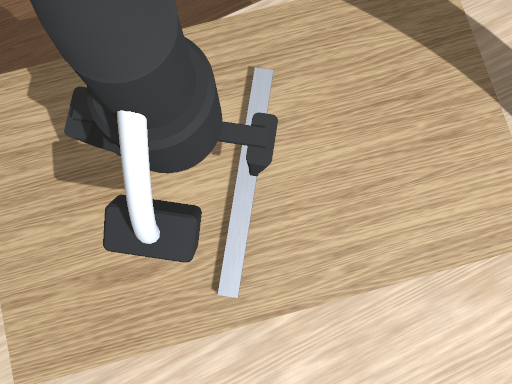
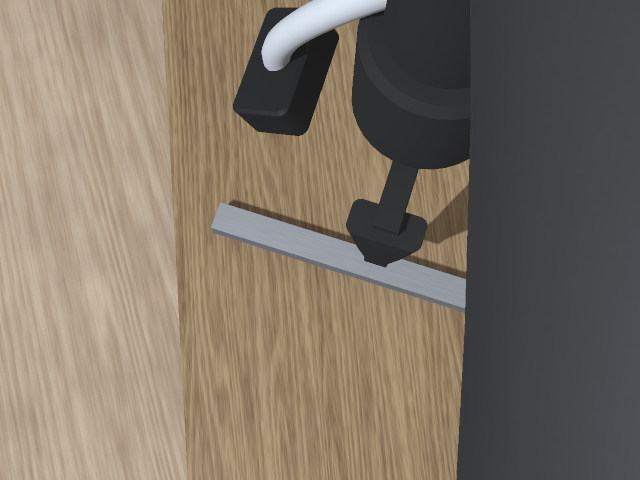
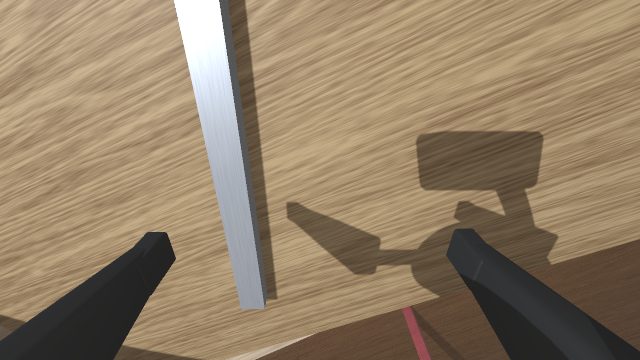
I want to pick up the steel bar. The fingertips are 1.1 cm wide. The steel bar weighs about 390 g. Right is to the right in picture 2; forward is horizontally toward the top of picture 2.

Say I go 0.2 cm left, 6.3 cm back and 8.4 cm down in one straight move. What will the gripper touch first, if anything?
The table
